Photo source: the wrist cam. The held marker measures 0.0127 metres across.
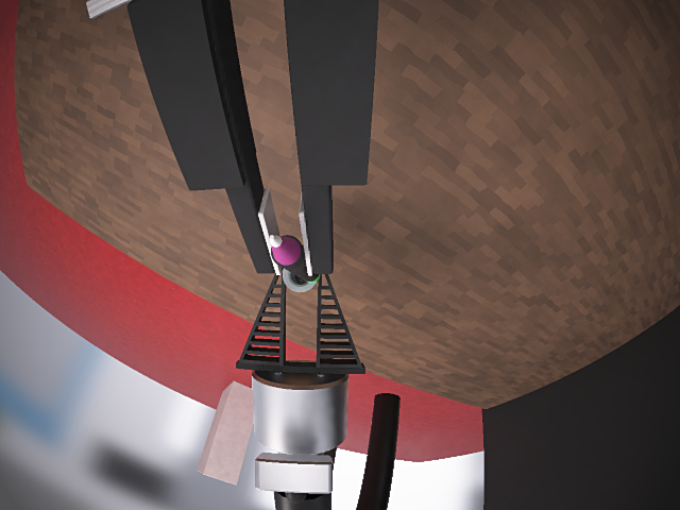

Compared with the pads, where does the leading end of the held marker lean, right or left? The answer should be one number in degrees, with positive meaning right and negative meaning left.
0
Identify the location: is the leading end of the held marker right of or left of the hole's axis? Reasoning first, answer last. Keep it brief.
Leading end at [311, 274], hole at [300, 274]
Gap along the axis ≈ 1.5 mm
Pushed straight in, it lands at [311, 274]
Its miss has a component of 11.7 px right
Scale that way ≈ 1.36 px/mm
Offset = 11.7 / 1.36 = 8.6 mm
So: right
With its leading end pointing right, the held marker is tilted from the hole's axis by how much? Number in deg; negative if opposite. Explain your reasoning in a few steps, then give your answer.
Leading end at [311, 274]
50 mm back along its center line: [303, 266]
If it were straight, that would be at [308, 271]
The difference has a component of 4.7 px left
At about 1.77 px/mm, that's 4.7 / 1.77 = 2.7 mm
Its tail end leans asin(2.7 / 50) = 3° that way, so its leading end points right
So: 3
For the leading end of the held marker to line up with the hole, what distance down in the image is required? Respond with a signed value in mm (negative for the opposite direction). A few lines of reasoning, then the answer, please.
Leading end at [311, 274], hole at [300, 274]
Gap along the axis ≈ 1.5 mm
Pushed straight in, it lands at [311, 274]
Its miss has a component of 0.5 px up in the image
Scale that way ≈ 1.36 px/mm
Offset = 0.5 / 1.36 = 0.4 mm
So: 0.4
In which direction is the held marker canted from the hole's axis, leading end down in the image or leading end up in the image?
down
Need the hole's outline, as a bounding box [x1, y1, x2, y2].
[290, 264, 310, 284]
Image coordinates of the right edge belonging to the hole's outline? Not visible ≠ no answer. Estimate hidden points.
[310, 274]
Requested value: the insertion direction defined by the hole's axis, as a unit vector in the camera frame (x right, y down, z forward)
[-0.05, 0.09, 0.99]
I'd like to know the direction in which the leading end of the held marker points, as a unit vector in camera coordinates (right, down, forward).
[0.00, 0.15, 0.99]
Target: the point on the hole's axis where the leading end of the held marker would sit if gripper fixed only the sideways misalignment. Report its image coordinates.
[299, 274]
